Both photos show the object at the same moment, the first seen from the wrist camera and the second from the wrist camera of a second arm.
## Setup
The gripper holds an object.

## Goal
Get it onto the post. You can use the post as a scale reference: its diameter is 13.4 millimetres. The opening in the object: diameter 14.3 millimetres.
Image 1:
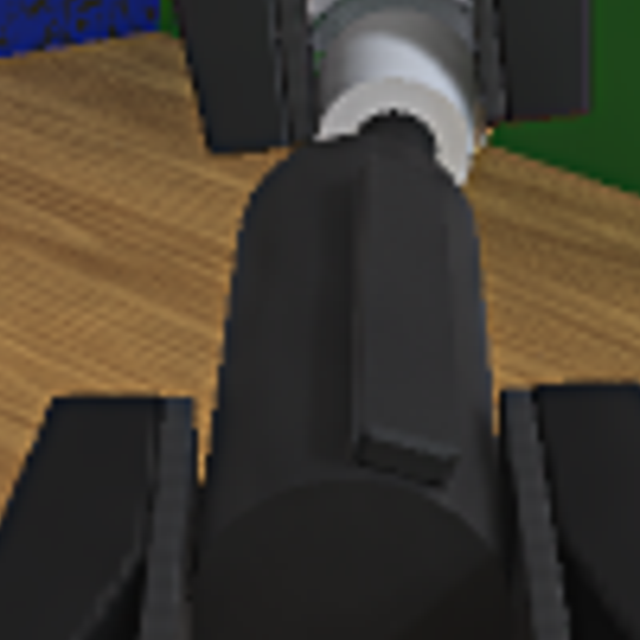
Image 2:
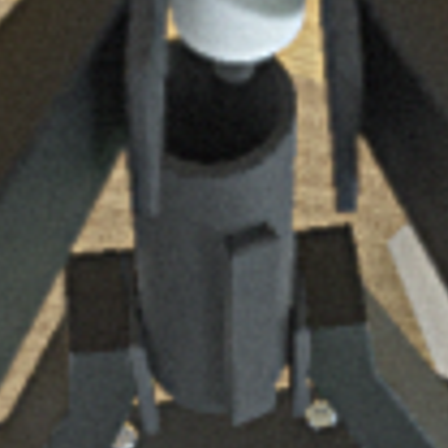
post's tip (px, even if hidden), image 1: (390, 198)
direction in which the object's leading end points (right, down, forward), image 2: [-0.01, -0.67, -0.75]
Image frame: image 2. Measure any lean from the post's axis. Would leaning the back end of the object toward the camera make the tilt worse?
Yes
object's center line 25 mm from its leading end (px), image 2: (212, 232)
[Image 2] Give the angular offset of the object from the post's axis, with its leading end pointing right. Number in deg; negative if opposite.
-2
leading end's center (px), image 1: (358, 247)
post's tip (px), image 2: (233, 62)
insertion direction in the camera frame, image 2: [0.03, -0.63, -0.77]
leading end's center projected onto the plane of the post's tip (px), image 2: (210, 58)
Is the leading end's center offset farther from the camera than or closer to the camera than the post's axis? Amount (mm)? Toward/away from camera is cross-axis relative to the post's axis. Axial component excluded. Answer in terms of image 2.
0.3 mm farther
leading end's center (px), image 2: (208, 101)
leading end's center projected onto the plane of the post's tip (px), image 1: (362, 205)
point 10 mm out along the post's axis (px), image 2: (230, 118)
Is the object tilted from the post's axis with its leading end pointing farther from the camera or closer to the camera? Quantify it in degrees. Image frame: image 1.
3 degrees farther
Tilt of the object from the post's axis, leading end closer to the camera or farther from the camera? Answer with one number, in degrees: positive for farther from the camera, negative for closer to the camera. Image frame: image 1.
3
